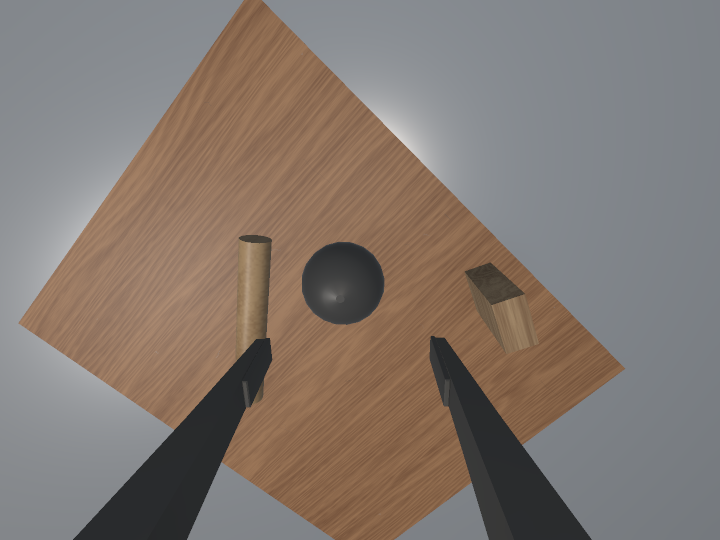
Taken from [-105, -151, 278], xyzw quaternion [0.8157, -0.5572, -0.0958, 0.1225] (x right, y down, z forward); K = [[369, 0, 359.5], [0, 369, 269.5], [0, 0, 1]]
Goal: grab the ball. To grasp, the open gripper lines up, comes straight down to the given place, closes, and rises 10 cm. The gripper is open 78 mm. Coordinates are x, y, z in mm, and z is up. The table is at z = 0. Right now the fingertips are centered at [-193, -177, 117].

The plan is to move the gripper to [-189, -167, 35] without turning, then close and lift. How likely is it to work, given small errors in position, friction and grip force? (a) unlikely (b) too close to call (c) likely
c
